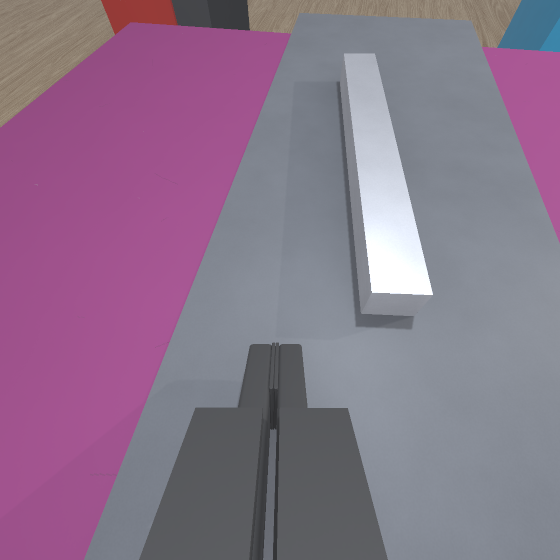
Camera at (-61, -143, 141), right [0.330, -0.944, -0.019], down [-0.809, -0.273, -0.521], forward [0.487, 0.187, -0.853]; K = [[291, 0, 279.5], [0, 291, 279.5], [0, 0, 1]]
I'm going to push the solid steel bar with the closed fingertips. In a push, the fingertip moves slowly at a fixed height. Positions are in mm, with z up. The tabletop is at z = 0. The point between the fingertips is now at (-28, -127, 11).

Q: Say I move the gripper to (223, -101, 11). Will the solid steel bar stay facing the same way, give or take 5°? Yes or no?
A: Yes

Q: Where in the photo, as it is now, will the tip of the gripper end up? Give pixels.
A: (344, 83)

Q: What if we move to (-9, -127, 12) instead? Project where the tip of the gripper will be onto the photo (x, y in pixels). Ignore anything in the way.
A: (289, 323)

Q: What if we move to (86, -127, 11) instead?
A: (336, 192)

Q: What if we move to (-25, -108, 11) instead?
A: (239, 343)

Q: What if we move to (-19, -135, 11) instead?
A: (298, 348)

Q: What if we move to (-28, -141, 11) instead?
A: (306, 371)
